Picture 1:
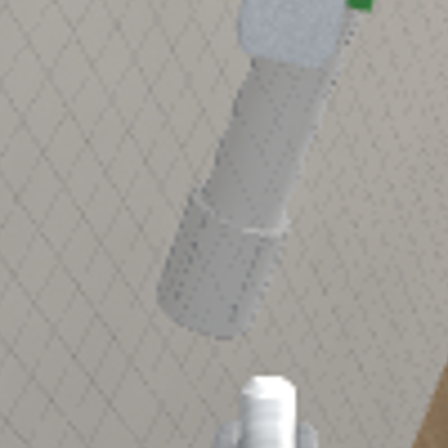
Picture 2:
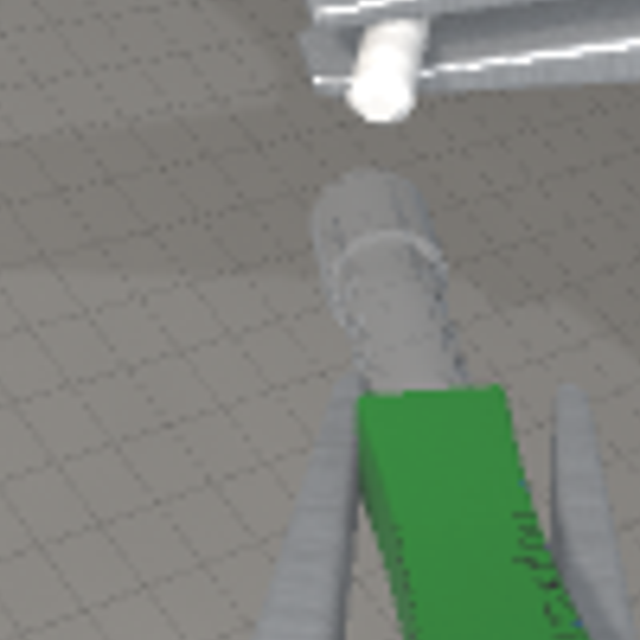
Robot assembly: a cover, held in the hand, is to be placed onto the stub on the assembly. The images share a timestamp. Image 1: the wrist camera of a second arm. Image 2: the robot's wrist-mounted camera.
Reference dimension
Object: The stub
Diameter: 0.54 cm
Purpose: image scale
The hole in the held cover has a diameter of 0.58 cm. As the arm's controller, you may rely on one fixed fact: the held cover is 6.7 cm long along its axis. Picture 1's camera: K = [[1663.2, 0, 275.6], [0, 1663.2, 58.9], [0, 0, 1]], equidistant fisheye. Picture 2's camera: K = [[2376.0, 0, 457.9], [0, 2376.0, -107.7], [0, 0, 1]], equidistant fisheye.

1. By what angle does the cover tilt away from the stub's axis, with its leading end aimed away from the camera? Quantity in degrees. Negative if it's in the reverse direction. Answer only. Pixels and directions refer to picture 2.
20
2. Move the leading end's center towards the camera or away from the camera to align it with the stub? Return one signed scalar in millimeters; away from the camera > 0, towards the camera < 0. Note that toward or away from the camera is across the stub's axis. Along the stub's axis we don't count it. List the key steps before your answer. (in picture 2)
Picture 2: leading end at (369, 221), stub at (378, 109)
Picture 1: leading end at (203, 310), stub at (268, 379)
Let g be the gap along the axis, d the offset away from picture 2's camera, and s the offset to the right in picture 2
s ≈ 1.4 mm
In picture 2 it looks 9.2 mm out along the axis: 0.66 g + 0.75 d = 9.2
In picture 1 it looks 6.3 mm out along the axis: 0.97 g + 0.04 d - 0.25 s = 6.3
Solving: g = 6.6 mm, d = 6.5 mm
Answer: -6.5
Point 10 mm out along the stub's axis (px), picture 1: (272, 278)
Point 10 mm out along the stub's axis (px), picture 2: (359, 189)
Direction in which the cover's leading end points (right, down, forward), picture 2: [-0.16, -0.31, 0.94]
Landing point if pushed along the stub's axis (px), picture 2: (381, 168)
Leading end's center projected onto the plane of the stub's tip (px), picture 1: (200, 377)
